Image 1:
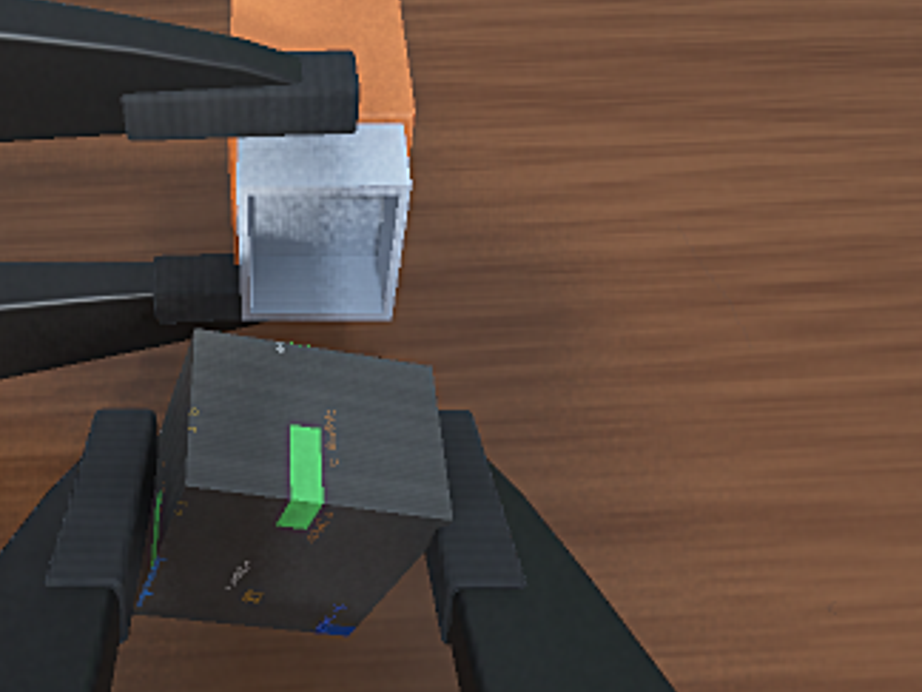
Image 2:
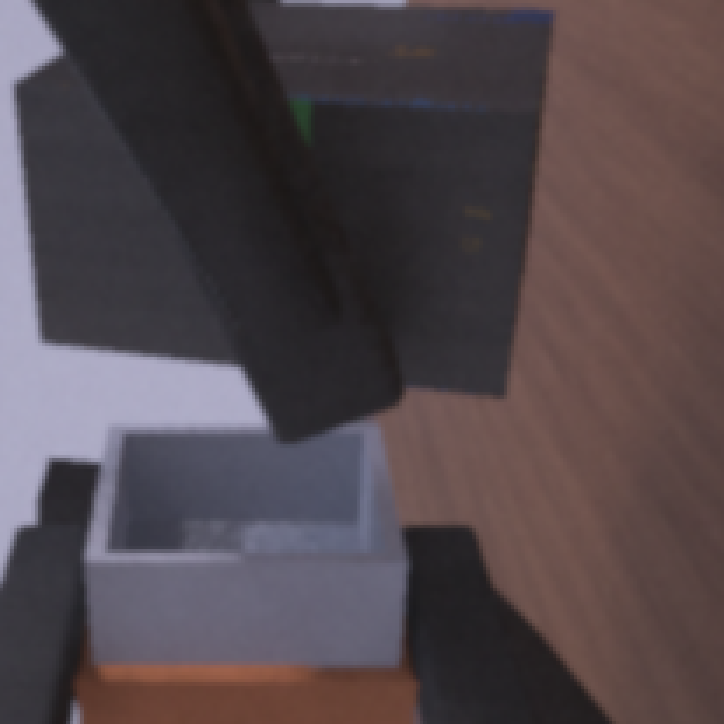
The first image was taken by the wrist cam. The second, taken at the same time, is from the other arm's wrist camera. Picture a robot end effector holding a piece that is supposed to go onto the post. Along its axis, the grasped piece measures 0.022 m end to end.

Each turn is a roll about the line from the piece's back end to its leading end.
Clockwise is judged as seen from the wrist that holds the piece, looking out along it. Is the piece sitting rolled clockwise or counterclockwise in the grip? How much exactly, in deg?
Clockwise, 15.4°

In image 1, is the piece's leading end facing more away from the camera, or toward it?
Away

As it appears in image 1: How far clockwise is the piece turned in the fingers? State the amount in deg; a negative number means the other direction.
15.4

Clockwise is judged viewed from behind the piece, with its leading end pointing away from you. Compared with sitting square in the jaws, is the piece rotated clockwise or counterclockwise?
Clockwise
